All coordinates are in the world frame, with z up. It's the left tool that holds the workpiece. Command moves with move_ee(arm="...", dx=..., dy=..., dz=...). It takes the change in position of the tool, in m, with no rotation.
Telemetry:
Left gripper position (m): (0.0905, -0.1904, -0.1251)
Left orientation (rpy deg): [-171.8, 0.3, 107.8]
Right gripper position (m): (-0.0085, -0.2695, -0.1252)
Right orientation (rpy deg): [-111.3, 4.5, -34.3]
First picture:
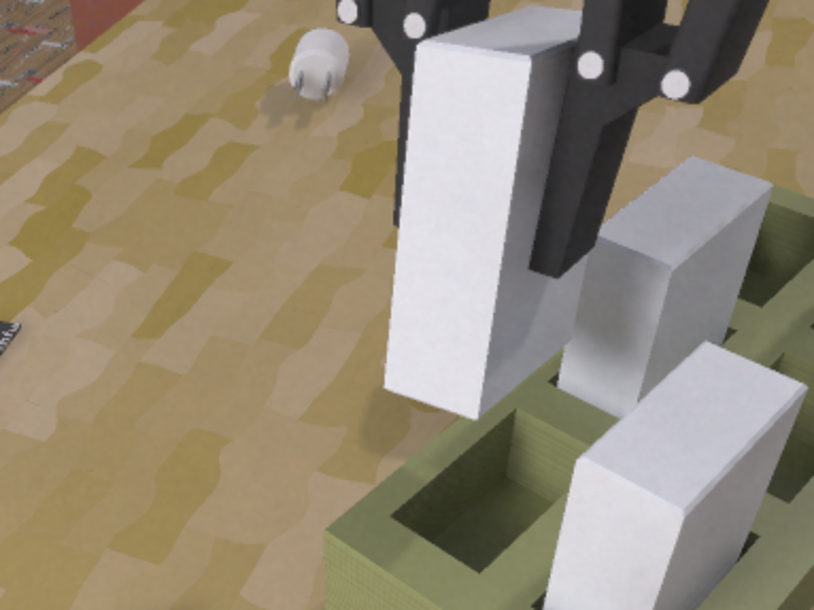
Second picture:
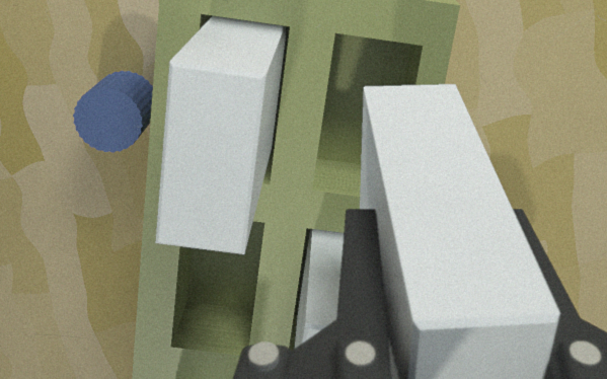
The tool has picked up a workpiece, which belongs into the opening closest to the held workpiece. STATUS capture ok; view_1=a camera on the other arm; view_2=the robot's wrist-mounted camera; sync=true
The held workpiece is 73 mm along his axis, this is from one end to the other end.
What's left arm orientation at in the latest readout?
[-171.8, 0.3, 107.8]
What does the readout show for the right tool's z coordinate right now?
-0.1252 m
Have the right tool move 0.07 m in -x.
move_ee(arm="right", dx=-0.0700, dy=0.0000, dz=0.0000)
